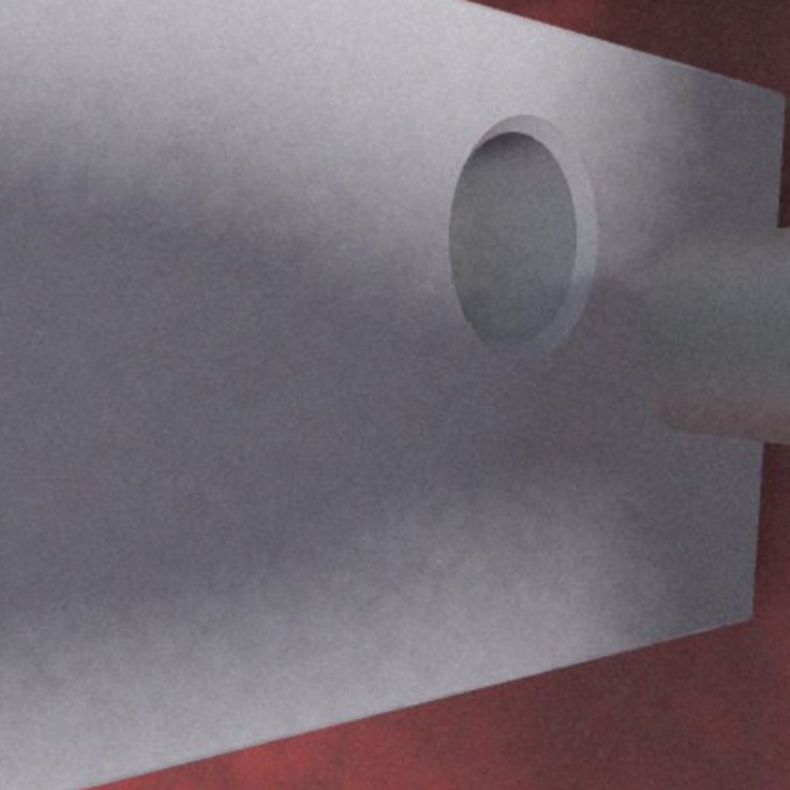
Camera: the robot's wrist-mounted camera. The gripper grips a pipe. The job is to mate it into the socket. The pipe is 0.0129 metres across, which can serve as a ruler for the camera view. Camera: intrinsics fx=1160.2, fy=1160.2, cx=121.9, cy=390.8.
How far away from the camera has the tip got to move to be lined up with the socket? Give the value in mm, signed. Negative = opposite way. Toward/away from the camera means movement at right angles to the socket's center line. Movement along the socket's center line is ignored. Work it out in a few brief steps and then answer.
Tip at (696, 332), socket at (527, 238)
Gap along the axis ≈ 11.9 mm
Pushed straight in, it lands at (533, 328)
Its miss has a component of 7.9 px away from the camera
Scale that way ≈ 8.51 px/mm
Offset = 7.9 / 8.51 = 0.9 mm
Answer: -0.9
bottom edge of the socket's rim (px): (525, 345)
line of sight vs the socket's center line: 55°
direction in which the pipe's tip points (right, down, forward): [-0.58, -0.08, 0.81]
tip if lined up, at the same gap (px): (691, 231)
